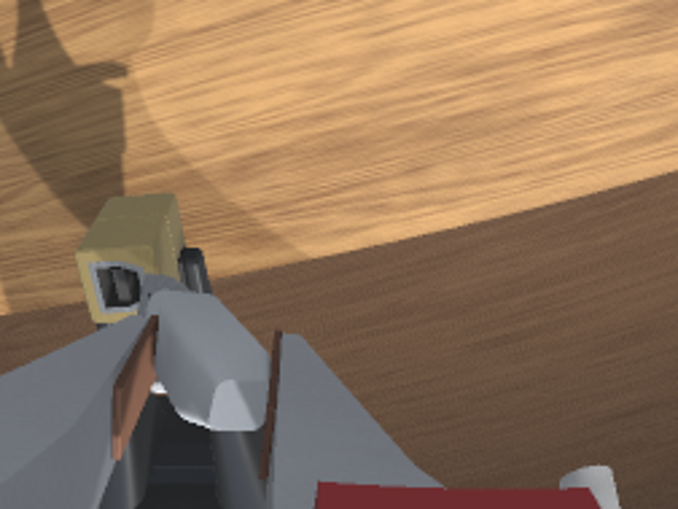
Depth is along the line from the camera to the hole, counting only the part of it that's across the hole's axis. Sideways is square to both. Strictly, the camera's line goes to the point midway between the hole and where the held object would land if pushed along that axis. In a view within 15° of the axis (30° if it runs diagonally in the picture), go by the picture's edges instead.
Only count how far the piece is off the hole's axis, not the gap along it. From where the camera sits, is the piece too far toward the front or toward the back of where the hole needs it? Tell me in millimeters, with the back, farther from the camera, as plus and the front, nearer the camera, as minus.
-4.2 mm
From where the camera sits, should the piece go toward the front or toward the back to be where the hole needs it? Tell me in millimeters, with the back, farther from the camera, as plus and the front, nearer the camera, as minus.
+4.2 mm
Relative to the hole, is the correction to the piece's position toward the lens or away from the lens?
Away from the lens
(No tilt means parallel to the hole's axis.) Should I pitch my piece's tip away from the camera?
No.
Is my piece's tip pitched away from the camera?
Yes.
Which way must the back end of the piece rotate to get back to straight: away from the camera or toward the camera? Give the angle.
Away from the camera, 19°
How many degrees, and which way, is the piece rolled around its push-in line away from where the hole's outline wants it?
22° clockwise.
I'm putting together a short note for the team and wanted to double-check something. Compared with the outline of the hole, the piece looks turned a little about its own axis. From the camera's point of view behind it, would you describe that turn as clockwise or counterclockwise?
Clockwise
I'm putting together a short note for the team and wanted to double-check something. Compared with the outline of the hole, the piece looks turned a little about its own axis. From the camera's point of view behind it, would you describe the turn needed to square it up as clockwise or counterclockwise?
Counterclockwise
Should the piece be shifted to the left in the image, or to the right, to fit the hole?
It should be shifted to the left.
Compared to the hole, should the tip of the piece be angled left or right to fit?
Right.
